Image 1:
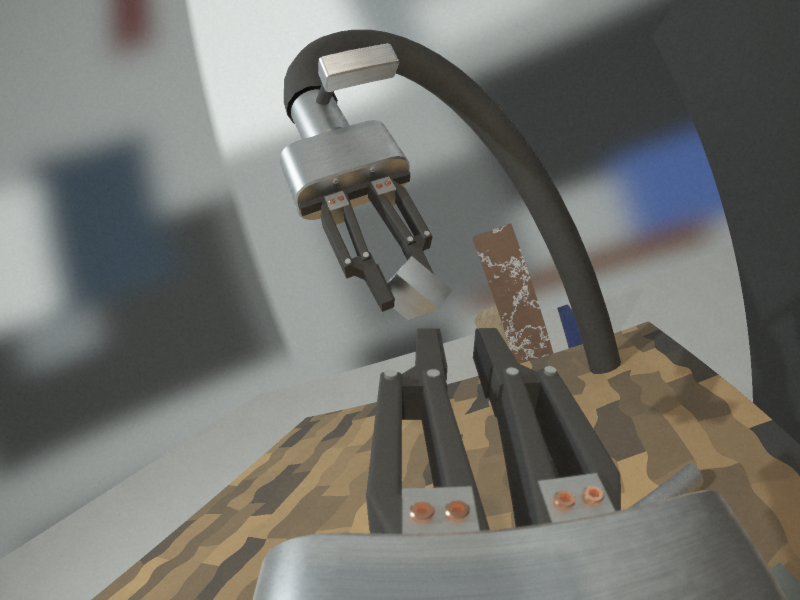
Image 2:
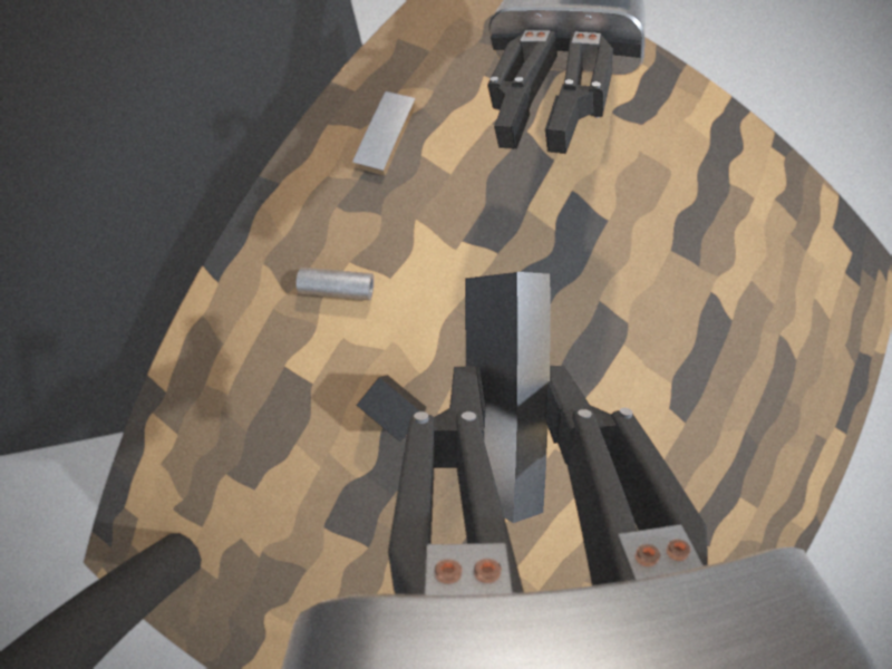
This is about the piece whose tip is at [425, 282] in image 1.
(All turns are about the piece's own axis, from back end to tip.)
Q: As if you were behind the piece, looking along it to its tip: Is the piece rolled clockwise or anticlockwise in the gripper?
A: Clockwise
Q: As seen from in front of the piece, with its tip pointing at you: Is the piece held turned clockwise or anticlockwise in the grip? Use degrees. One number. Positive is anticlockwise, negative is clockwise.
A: 29
